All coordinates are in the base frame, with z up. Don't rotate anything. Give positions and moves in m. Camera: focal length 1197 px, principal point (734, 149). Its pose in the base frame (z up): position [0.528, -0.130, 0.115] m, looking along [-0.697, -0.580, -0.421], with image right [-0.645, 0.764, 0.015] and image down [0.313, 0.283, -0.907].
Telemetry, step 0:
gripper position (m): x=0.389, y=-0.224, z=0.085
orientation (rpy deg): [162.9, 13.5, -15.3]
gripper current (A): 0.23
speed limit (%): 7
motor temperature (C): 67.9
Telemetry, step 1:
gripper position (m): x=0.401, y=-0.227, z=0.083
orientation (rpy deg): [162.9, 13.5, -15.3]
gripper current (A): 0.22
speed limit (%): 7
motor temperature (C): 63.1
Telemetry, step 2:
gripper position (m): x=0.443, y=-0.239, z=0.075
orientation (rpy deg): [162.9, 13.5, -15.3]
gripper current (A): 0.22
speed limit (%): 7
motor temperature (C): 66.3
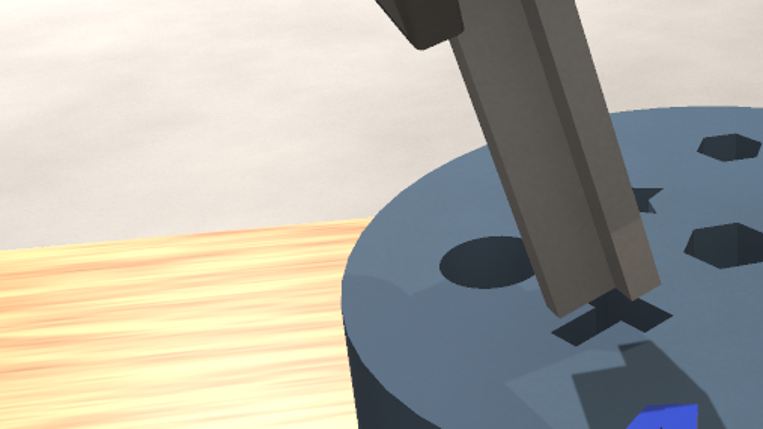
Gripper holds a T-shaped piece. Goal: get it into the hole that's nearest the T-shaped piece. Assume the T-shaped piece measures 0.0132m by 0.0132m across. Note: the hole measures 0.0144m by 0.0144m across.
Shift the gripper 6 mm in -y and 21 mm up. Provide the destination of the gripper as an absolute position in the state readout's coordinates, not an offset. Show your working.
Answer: Now at x=0.443, y=-0.239, z=0.075
Move by x=0.000, y=-0.006, z=0.021
x: 0.443 + 0.000 = 0.443
y: -0.239 - 0.006 = -0.245
z: 0.075 + 0.021 = 0.096
Answer: x=0.443, y=-0.245, z=0.096
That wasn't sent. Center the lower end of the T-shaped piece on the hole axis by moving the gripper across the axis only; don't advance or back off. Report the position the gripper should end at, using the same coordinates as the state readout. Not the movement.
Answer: x=0.439, y=-0.242, z=0.075
